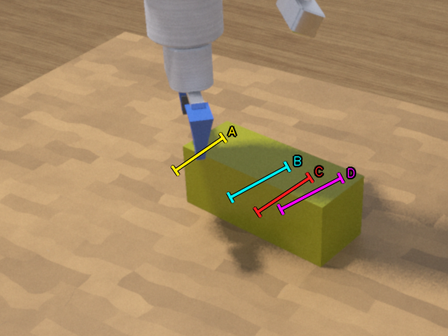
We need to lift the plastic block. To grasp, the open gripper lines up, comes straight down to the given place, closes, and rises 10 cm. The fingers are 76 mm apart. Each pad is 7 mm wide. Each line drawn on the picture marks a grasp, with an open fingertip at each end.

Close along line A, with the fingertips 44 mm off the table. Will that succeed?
No
